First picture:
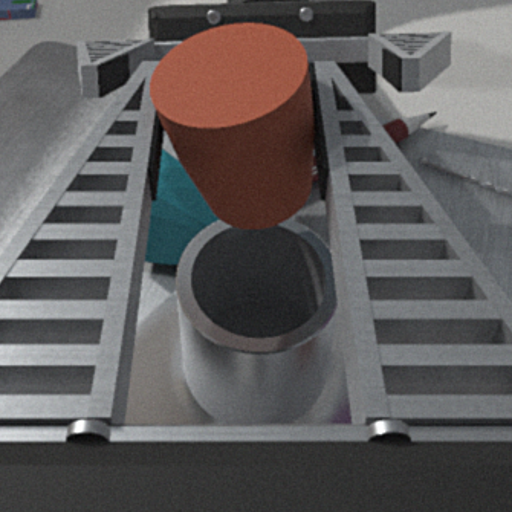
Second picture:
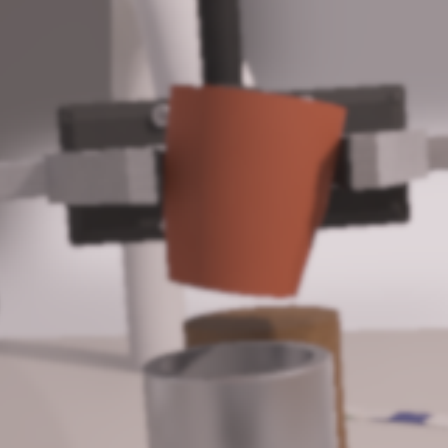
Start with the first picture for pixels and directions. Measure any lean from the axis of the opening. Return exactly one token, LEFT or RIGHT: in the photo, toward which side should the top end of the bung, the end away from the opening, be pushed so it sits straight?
RIGHT

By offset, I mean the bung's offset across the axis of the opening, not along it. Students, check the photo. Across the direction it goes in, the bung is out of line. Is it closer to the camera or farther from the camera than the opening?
Farther

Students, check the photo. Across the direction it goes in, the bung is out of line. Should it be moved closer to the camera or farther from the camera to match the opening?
Closer
